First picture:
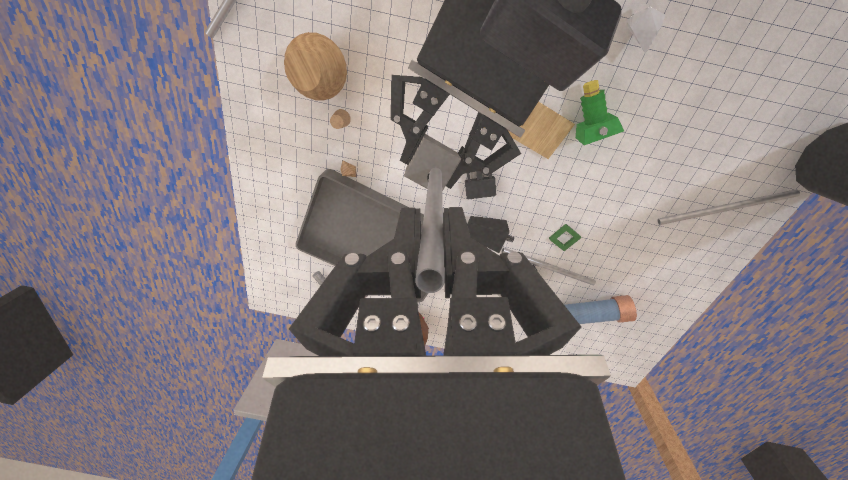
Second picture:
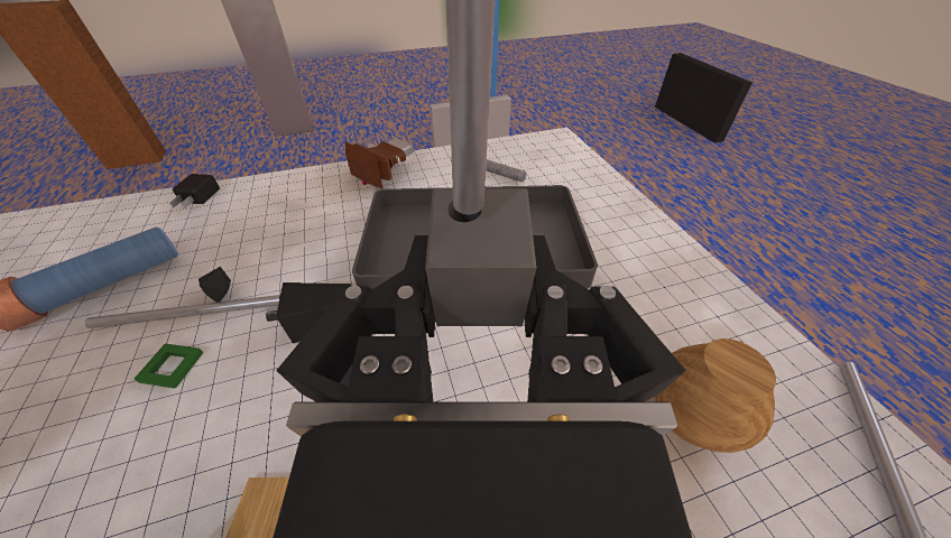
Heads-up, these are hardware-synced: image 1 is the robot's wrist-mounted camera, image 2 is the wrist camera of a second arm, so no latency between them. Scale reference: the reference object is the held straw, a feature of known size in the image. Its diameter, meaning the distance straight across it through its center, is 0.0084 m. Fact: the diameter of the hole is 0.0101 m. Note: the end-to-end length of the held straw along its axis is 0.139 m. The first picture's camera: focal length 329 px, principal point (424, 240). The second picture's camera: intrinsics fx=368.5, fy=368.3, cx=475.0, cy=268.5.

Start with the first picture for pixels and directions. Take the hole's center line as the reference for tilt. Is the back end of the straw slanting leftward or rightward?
It slants leftward.
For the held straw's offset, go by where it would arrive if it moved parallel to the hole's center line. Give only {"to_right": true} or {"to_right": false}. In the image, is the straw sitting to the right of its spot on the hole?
{"to_right": true}
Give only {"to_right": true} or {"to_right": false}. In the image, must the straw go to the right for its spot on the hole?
{"to_right": false}
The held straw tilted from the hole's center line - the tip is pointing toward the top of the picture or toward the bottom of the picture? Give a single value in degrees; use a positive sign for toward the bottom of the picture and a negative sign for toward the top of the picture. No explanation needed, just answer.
-1.2
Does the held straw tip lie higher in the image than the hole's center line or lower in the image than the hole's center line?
higher
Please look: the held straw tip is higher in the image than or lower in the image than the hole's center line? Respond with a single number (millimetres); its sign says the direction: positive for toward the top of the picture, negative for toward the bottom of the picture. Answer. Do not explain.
4.2
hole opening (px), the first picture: (434, 178)
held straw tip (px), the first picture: (435, 173)
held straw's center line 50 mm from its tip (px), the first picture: (434, 194)
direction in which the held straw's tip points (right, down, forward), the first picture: [0.04, -0.40, 0.91]
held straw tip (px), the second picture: (468, 203)
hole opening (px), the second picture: (464, 209)
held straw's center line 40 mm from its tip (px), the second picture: (469, 43)
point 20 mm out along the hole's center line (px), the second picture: (462, 152)
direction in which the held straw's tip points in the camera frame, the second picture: [-0.02, 0.60, 0.80]
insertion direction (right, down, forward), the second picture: [0.00, 0.57, 0.82]
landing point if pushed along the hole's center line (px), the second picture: (468, 219)
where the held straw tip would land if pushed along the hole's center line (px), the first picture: (435, 171)
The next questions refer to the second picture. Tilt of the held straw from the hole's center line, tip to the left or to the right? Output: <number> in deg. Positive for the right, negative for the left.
-1.3
